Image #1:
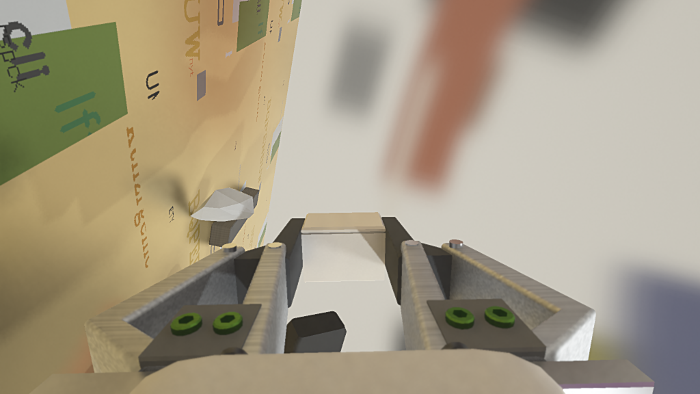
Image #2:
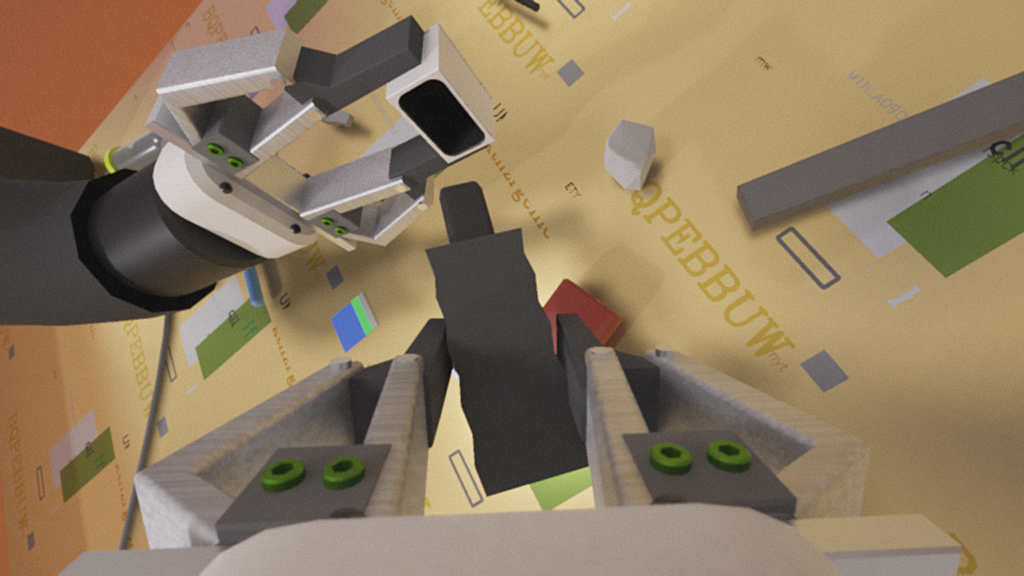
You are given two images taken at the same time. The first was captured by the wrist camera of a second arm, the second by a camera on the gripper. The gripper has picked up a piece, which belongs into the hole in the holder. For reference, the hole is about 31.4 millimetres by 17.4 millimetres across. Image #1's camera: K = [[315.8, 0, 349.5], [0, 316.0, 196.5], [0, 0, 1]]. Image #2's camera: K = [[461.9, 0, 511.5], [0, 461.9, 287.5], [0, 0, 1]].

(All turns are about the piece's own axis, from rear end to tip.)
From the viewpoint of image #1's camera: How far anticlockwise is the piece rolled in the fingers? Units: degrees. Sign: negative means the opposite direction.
+1.4
